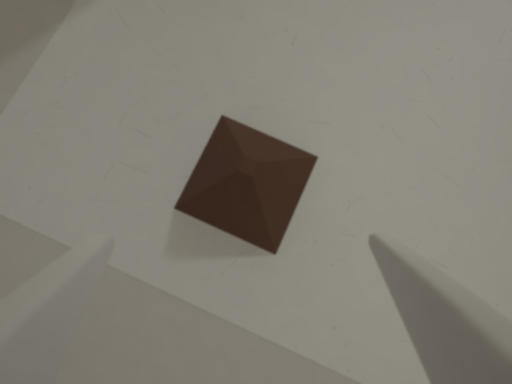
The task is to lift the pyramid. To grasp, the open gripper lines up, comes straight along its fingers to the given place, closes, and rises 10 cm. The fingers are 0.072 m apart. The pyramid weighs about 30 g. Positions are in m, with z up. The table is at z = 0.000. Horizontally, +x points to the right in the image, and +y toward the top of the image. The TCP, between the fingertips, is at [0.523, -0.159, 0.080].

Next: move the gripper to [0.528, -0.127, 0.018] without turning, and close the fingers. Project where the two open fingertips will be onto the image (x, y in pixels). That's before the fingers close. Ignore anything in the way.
[177, 185] and [331, 184]

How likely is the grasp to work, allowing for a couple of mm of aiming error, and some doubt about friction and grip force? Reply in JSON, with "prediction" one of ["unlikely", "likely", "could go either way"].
{"prediction": "unlikely"}

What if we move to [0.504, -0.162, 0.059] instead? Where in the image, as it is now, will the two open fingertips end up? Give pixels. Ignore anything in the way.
[76, 254] and [291, 252]

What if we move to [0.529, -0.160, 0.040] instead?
[165, 253] and [350, 251]

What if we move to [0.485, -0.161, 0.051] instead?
[31, 253] and [236, 251]

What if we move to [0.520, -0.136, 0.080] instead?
[112, 163] and [353, 163]

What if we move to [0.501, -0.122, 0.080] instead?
[52, 115] and [290, 116]

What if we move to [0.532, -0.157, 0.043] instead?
[171, 244] and [358, 243]
